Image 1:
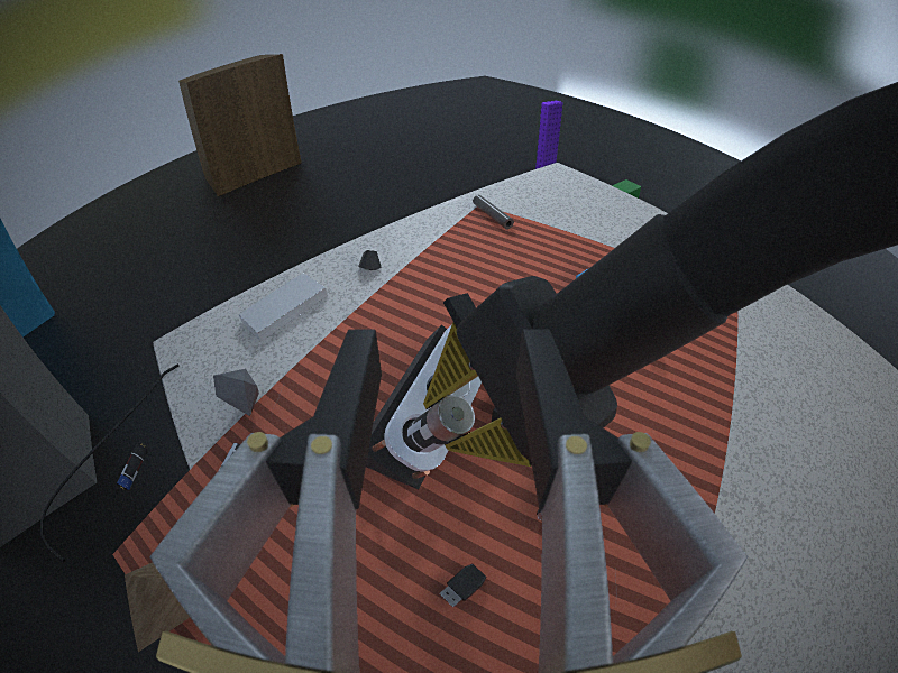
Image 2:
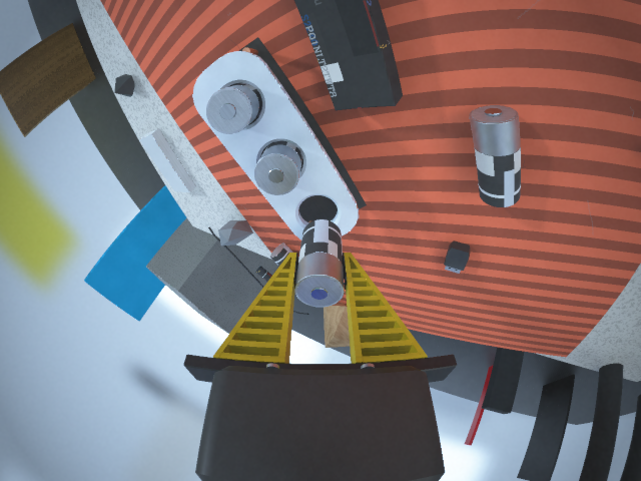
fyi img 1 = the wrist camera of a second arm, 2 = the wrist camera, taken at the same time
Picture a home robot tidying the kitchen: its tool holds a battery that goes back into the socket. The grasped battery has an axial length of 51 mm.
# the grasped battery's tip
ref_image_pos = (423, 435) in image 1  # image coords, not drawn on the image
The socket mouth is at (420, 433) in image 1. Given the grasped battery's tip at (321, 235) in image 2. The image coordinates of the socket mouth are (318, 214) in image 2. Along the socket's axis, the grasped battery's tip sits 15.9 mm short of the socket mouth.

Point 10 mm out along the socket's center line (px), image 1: (425, 430)
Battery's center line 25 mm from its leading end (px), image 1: (439, 425)
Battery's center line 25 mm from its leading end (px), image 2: (320, 260)
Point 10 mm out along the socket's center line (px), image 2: (318, 222)
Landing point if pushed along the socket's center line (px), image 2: (321, 222)
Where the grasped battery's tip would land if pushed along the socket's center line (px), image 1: (414, 440)
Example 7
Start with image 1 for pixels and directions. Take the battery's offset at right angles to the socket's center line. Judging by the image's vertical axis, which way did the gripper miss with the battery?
Down
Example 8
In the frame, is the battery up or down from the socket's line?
It's down from the line in the frame.
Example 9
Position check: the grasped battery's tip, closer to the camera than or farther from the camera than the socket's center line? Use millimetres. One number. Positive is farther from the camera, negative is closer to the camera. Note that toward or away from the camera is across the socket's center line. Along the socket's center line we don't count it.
-7
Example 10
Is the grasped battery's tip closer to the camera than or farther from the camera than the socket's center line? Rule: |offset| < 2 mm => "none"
Closer
